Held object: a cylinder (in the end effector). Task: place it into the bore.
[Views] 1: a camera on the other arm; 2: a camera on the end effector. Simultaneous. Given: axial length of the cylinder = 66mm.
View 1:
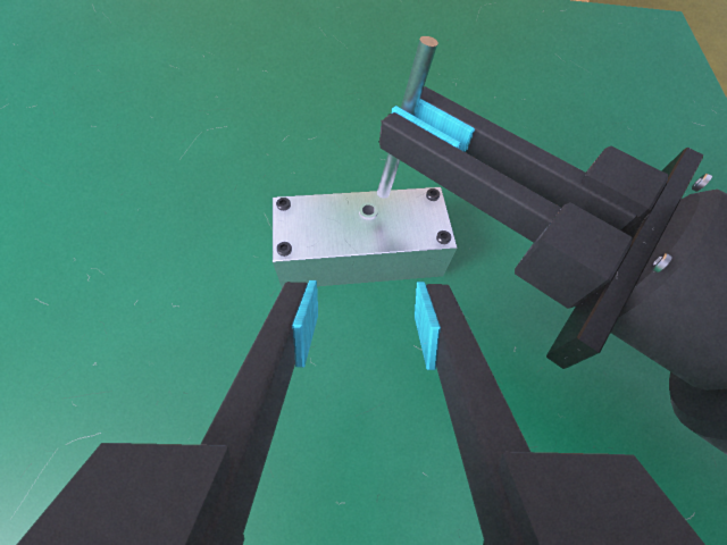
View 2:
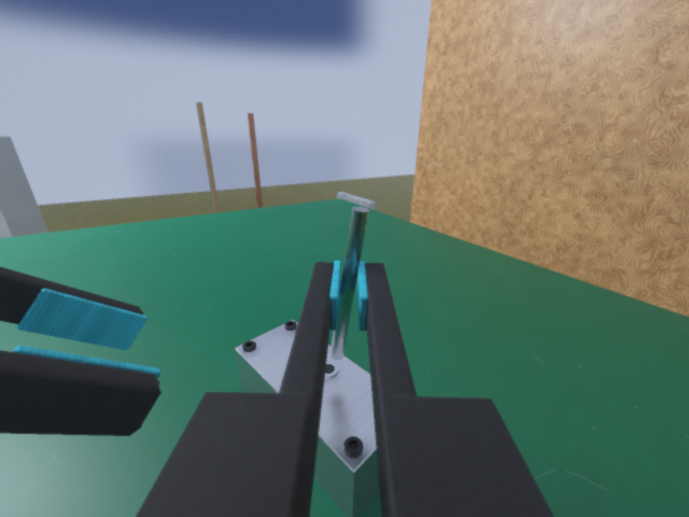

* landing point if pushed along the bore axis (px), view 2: [336, 376]
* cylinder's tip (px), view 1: [383, 193]
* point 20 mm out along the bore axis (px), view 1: [371, 181]
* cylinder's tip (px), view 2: [336, 355]
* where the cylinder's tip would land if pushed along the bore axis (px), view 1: [380, 209]
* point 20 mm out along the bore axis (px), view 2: [327, 333]
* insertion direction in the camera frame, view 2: [-0.01, 0.92, 0.39]
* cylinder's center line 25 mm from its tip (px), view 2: [344, 308]
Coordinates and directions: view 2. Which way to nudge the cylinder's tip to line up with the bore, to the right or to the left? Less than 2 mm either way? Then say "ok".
left
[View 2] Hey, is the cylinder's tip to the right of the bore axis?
yes
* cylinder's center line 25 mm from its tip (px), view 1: [396, 149]
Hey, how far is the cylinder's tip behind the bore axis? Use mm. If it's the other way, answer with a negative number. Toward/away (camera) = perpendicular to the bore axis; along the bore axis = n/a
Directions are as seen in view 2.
-4.7
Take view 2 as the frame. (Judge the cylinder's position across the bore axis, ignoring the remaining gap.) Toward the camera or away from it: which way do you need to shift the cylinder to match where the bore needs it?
Away
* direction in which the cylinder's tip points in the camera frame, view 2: [-0.14, 0.89, 0.44]
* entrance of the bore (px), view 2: [328, 368]
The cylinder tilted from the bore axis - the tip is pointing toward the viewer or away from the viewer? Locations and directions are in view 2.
away
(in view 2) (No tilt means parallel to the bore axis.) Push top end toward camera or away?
away
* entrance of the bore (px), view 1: [368, 209]
